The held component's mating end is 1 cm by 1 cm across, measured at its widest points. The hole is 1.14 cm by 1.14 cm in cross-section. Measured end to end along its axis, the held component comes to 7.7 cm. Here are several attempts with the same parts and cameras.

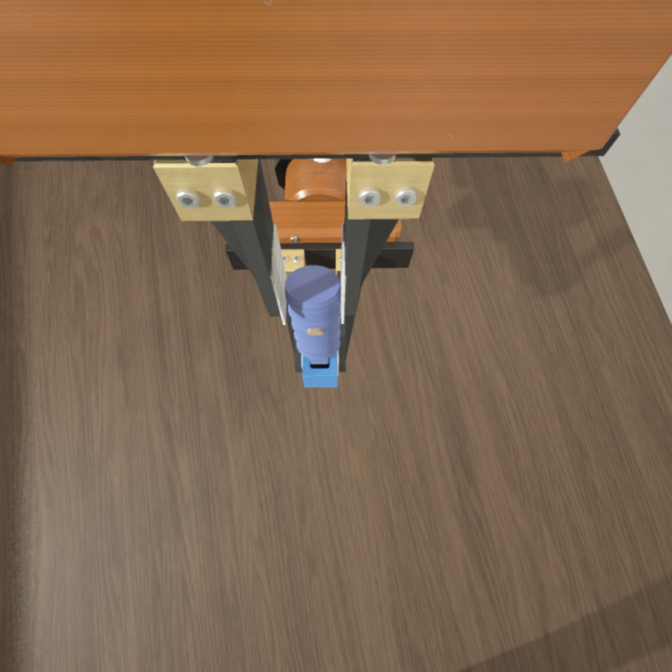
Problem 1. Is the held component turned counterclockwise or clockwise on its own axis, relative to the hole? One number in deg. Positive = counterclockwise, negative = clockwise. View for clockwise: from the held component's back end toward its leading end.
0
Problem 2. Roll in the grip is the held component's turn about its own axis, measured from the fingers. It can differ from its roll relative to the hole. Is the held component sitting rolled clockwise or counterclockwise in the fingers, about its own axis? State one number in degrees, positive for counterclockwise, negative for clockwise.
0

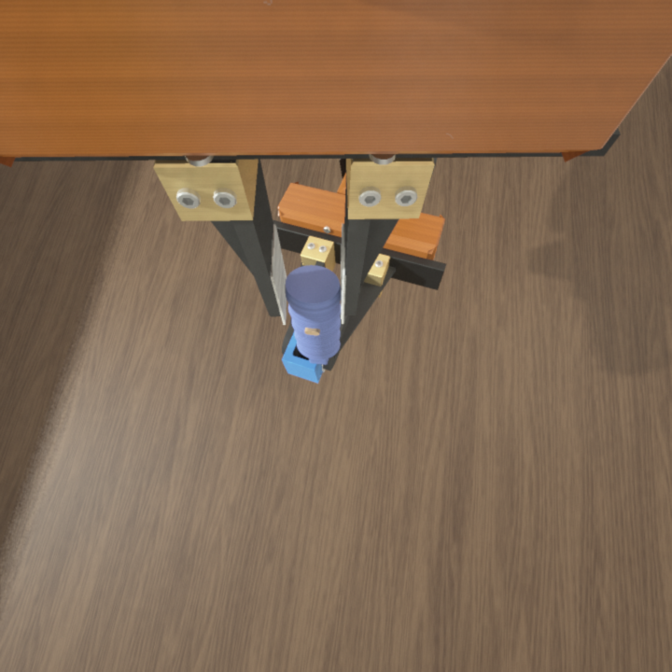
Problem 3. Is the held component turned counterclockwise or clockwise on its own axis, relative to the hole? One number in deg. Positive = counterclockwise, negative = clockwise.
+14
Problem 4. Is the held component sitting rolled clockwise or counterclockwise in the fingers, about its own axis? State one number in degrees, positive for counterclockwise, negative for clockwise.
-7

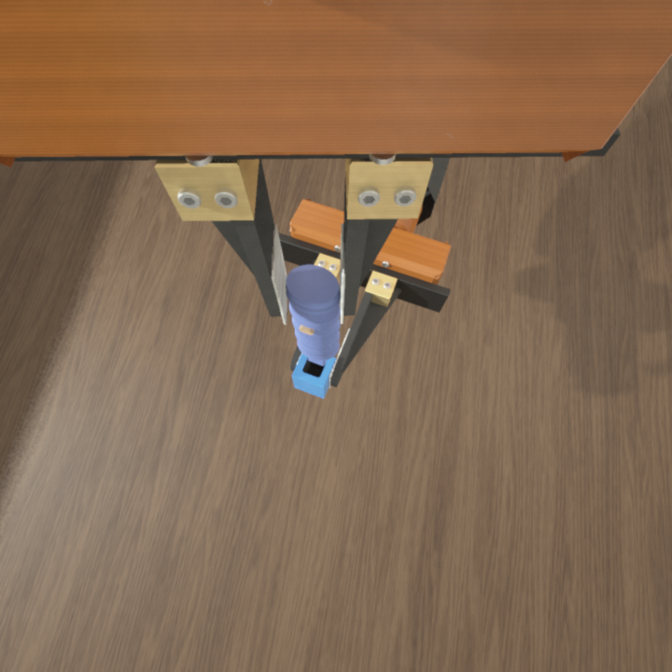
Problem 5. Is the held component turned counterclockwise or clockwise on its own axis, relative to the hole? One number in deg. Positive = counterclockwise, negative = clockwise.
-1
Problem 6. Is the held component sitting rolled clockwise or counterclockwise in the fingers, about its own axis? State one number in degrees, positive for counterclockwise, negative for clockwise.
-23

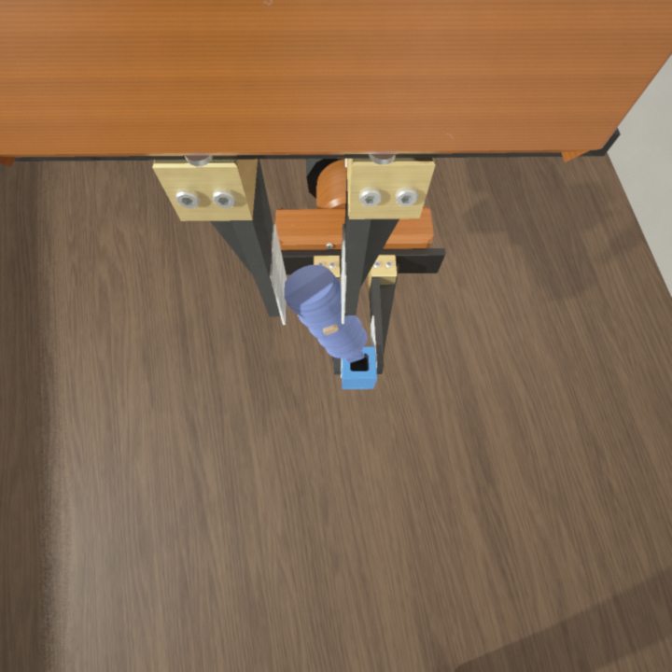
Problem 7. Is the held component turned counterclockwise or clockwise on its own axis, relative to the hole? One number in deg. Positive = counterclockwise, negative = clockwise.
+13
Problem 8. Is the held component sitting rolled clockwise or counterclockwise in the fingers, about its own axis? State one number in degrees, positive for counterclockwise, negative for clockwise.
+13

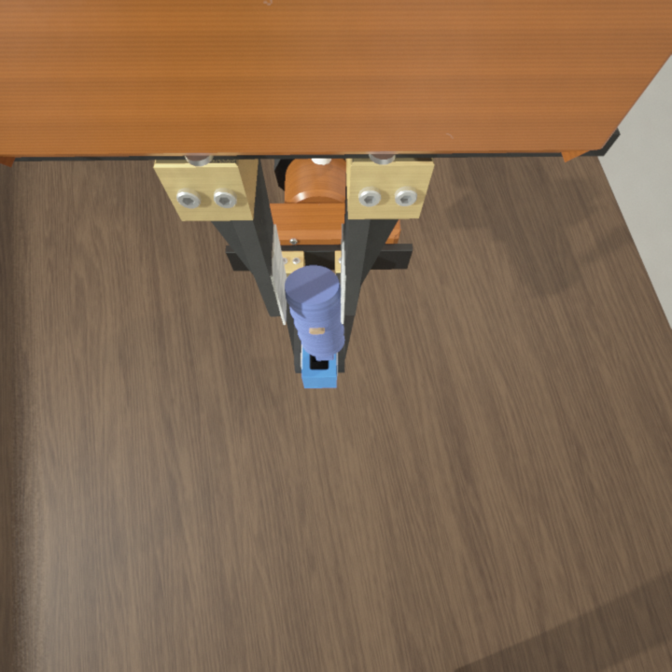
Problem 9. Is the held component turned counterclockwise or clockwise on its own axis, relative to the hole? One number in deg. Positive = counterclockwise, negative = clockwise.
0
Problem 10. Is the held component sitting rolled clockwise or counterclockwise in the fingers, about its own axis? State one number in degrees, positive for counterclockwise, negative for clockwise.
0

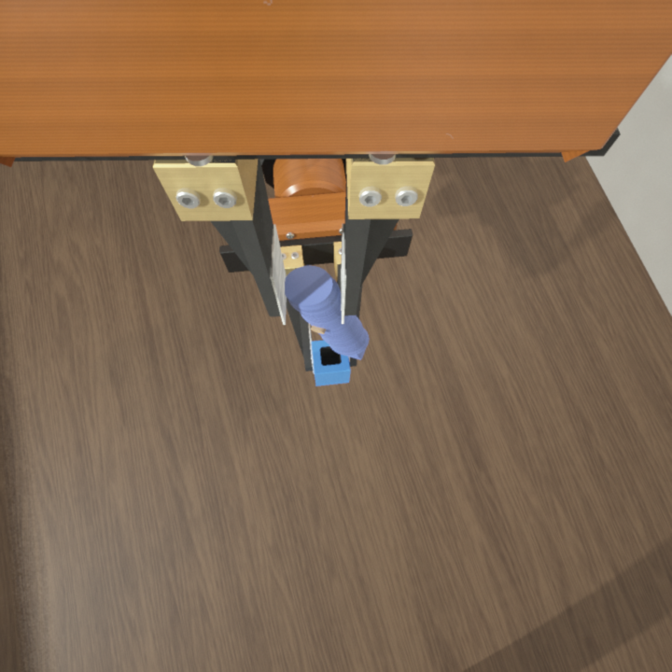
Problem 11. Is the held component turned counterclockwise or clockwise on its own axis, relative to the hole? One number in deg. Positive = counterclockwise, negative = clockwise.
-29
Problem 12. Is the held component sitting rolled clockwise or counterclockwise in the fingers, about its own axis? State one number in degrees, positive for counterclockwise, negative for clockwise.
-23

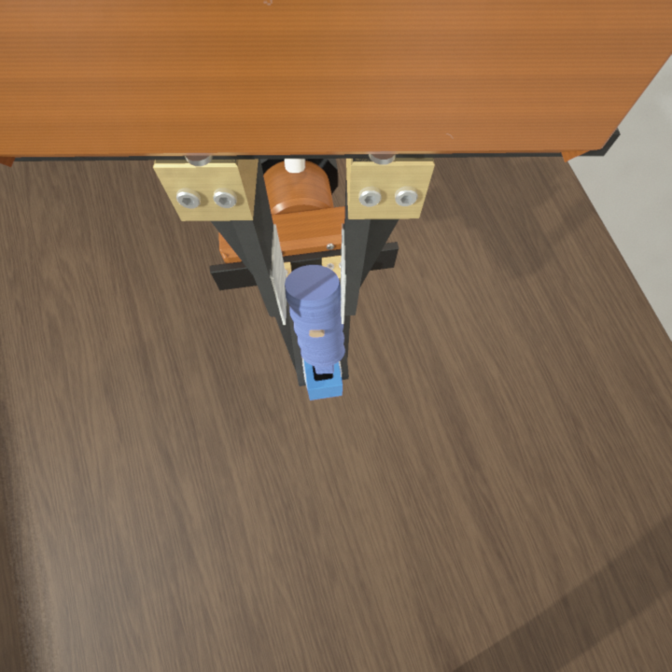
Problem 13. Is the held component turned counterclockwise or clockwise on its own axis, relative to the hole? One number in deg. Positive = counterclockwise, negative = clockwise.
-8
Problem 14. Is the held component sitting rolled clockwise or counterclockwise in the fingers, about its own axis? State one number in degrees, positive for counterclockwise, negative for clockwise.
0

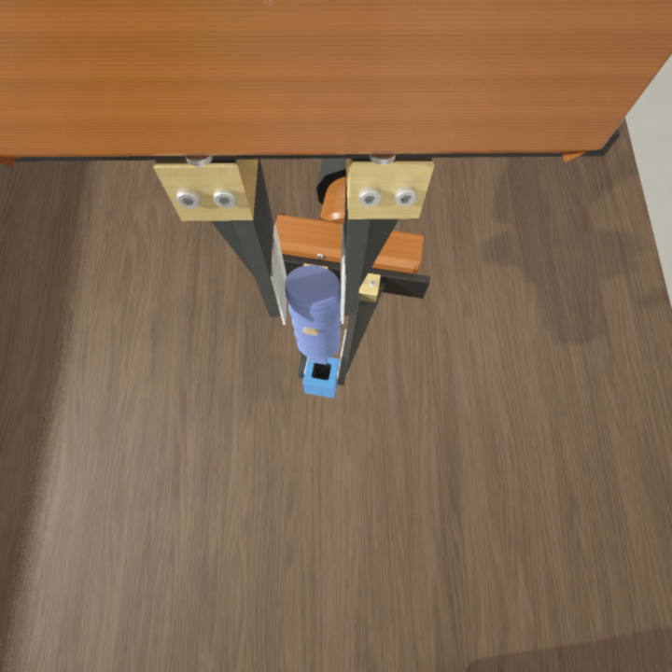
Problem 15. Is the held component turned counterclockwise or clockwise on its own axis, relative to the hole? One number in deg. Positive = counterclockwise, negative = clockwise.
0
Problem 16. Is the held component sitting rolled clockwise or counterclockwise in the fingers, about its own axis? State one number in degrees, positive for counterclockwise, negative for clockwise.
-11
